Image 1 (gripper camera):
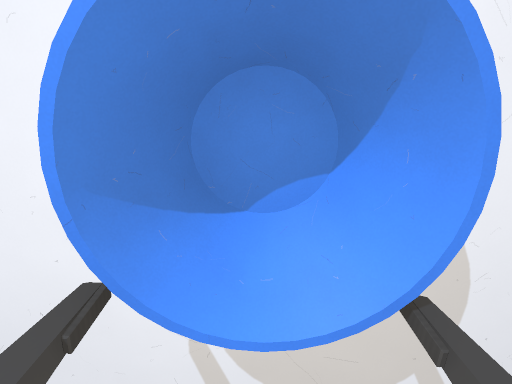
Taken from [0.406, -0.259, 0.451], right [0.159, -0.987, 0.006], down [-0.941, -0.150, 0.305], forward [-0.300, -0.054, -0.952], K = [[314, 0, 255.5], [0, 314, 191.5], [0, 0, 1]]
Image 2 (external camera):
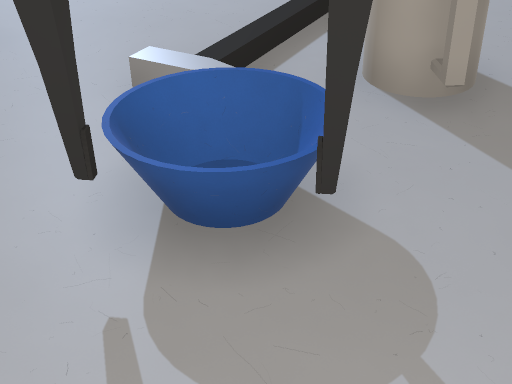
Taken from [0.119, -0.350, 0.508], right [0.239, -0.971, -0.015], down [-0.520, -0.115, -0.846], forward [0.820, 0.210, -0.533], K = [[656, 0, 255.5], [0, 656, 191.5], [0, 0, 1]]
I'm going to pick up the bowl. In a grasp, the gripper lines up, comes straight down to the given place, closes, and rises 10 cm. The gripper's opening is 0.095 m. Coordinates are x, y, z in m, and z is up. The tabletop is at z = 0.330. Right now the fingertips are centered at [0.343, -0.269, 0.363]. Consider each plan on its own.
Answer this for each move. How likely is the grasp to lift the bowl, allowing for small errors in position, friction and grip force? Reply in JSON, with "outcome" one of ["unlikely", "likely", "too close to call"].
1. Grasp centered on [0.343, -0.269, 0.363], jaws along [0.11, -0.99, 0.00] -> {"outcome": "unlikely"}
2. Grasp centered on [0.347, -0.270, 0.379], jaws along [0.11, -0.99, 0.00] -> {"outcome": "unlikely"}
